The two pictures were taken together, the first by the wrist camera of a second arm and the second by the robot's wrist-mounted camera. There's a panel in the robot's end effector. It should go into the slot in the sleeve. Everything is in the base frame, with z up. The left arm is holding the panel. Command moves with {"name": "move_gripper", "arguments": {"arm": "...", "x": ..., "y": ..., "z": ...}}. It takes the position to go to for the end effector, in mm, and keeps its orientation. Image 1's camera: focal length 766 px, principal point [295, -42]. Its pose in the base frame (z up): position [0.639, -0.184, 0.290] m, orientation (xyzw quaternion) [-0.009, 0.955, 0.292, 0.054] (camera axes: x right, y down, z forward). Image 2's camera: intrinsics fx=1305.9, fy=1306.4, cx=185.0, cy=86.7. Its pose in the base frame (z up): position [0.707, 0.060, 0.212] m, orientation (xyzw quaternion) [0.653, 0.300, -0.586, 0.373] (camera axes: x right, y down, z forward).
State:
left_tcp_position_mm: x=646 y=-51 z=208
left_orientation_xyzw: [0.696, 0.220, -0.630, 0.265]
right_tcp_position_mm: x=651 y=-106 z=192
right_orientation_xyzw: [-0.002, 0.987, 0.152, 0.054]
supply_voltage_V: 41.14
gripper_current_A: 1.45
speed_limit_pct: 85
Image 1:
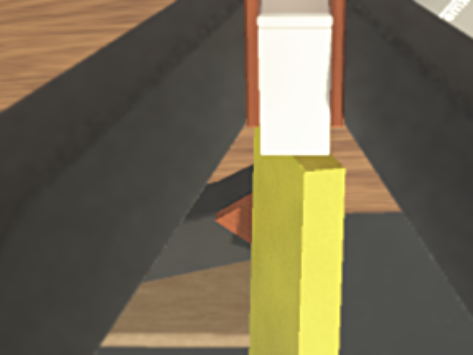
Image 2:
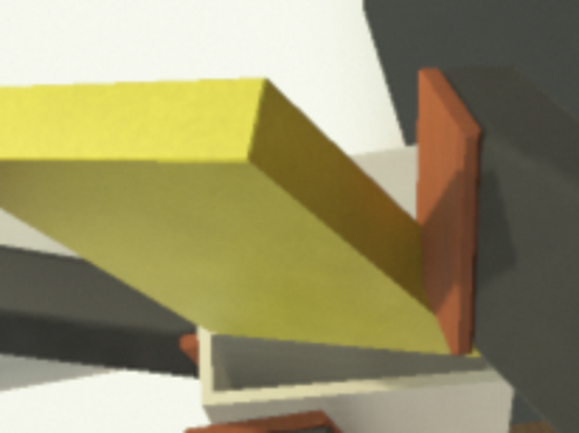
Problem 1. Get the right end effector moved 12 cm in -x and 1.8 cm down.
{"name": "move_gripper", "arguments": {"arm": "right", "x": 531, "y": -106, "z": 174}}
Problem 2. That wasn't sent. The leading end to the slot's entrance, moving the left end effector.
{"name": "move_gripper", "arguments": {"arm": "left", "x": 646, "y": -62, "z": 207}}
